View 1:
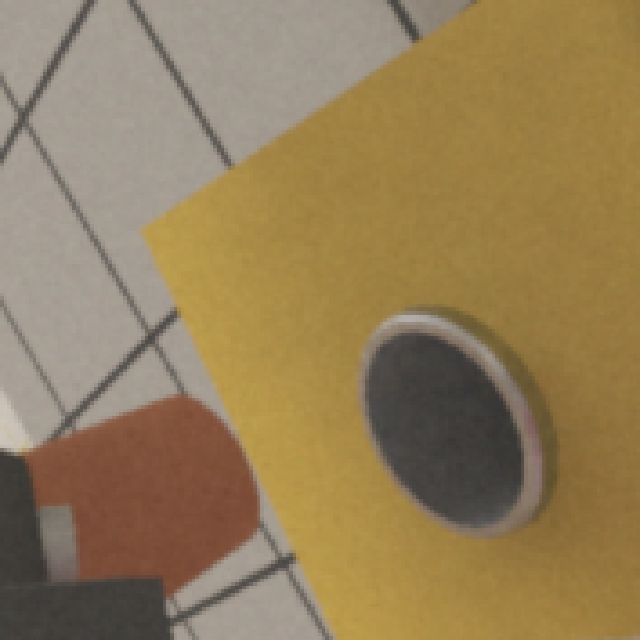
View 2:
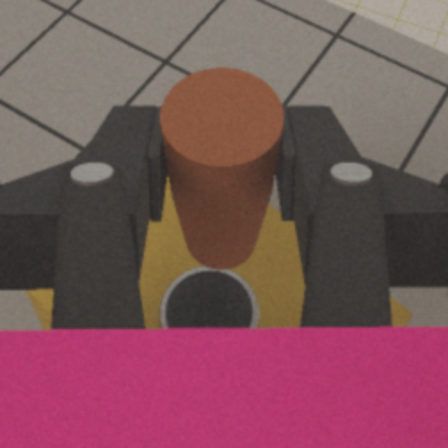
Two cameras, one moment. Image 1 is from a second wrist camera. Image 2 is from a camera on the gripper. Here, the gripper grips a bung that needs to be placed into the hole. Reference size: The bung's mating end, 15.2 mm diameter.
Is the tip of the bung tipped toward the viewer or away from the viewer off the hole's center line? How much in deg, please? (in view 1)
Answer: 0 degrees
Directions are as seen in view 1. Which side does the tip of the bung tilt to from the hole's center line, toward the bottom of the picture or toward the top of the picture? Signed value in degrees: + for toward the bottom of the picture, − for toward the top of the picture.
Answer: 0
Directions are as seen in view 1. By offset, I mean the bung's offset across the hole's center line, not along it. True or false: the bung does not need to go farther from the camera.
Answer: True
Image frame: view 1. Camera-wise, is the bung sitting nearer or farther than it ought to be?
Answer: farther
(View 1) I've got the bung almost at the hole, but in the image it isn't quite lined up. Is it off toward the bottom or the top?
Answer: top
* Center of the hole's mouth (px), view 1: [441, 431]
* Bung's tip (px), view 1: [205, 470]
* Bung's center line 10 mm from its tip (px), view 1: [91, 531]
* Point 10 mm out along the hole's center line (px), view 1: [336, 489]
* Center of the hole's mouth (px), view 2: [209, 310]
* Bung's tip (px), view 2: [221, 237]
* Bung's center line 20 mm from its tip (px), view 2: [221, 171]
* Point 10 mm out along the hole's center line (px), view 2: [208, 287]
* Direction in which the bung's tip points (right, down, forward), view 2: [-0.03, 0.62, 0.79]
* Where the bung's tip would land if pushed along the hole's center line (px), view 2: [220, 282]
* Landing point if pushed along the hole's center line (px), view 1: [393, 370]
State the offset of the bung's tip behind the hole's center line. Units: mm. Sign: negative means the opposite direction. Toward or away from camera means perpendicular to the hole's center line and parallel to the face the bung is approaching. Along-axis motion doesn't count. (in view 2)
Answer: 5
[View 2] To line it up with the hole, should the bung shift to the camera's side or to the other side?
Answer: the camera's side
